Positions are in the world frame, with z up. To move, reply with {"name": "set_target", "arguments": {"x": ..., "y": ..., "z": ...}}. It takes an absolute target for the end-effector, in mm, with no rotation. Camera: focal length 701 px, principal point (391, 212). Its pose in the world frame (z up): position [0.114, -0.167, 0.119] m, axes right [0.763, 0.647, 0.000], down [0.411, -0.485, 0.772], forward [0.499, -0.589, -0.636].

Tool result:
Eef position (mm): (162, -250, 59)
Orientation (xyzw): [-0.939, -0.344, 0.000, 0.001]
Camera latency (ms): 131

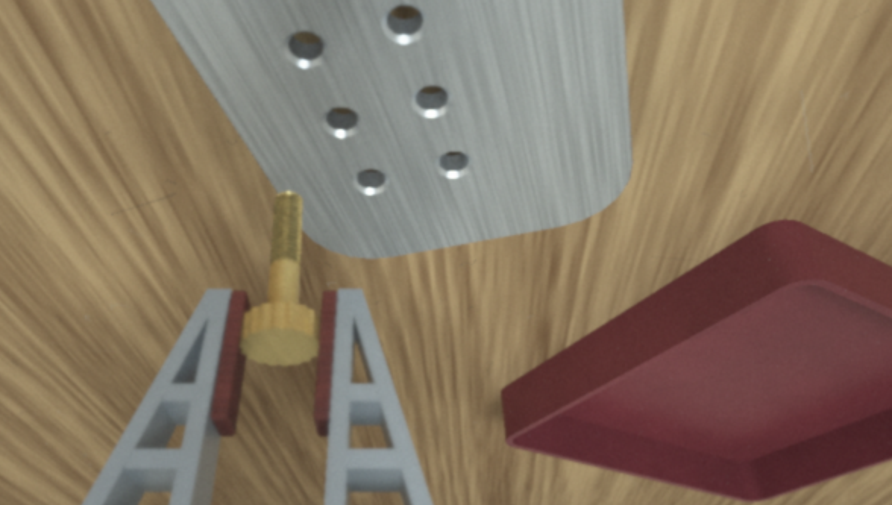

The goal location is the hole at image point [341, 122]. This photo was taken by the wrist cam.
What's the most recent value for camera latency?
131 ms

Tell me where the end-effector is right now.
(162, -250, 59)
